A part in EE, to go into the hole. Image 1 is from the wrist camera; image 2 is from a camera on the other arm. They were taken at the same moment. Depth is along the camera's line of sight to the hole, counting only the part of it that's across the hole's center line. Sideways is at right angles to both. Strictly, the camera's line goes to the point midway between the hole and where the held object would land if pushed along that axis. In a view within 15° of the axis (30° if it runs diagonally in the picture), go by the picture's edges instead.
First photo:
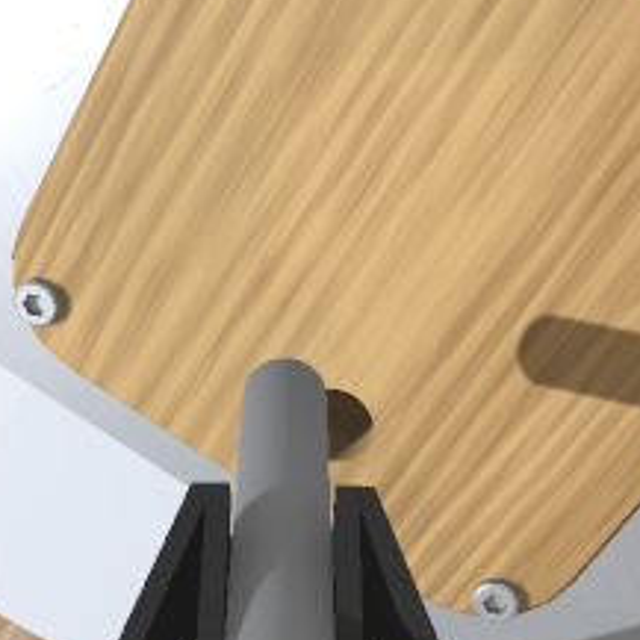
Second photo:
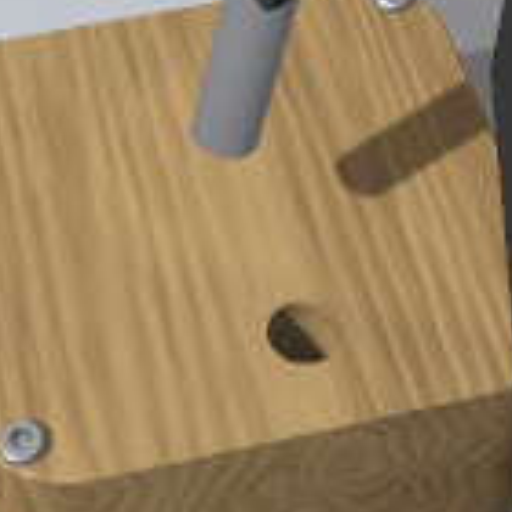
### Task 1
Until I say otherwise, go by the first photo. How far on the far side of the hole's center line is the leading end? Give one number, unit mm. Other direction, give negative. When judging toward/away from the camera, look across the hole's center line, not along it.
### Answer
-12.4

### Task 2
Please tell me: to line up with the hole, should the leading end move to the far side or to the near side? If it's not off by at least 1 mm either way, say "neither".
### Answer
far side

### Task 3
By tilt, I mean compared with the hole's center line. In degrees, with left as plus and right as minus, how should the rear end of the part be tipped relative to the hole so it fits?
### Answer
+13°

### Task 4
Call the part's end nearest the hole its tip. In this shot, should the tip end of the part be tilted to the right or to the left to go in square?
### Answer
It should be tilted to the right.
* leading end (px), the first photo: [284, 396]
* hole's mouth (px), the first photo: [334, 425]
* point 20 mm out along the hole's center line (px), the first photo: [288, 515]
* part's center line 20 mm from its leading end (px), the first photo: [282, 509]
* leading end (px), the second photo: [224, 135]
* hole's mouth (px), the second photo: [304, 332]
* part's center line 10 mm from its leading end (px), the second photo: [243, 64]
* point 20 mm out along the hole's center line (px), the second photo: [312, 226]
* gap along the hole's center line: 22.8 mm
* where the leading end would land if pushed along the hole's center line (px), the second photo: [222, 258]
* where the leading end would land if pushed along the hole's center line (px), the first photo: [340, 304]
